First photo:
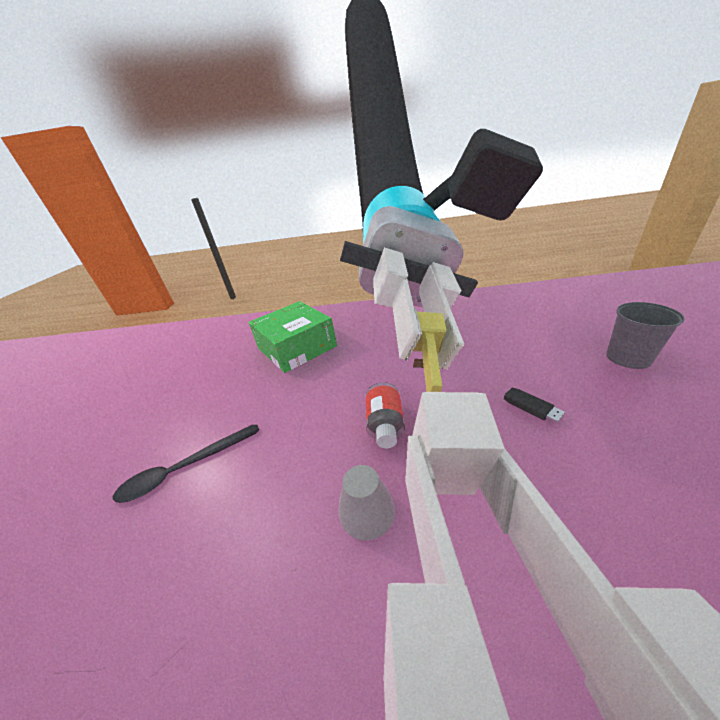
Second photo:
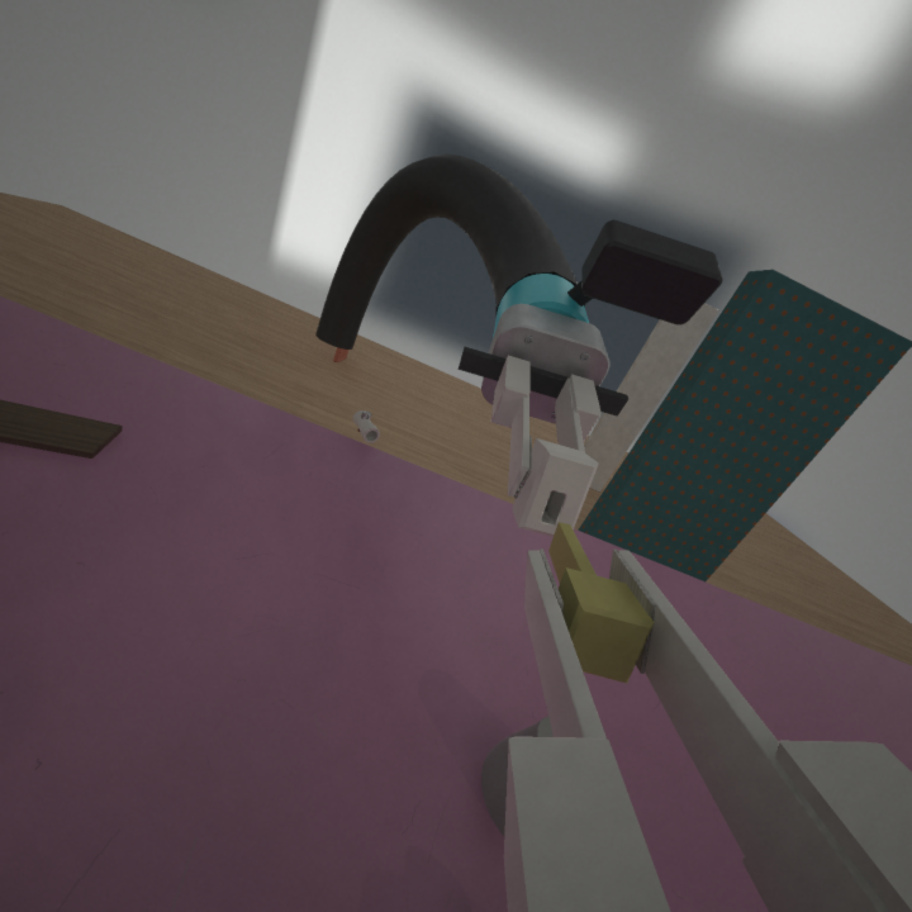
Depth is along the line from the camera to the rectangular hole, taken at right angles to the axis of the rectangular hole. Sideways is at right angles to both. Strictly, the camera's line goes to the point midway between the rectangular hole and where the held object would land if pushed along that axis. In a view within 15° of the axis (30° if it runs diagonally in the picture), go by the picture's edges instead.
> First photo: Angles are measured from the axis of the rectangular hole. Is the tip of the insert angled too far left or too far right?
Too far left
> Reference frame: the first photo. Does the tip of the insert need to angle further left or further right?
Further right
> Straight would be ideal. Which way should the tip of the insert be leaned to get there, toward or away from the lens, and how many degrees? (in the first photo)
Away from the lens, 2°
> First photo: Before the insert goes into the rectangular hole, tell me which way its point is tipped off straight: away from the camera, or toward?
Toward
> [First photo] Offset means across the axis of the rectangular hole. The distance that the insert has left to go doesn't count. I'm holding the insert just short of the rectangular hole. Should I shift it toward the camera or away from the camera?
I should shift it toward the camera.
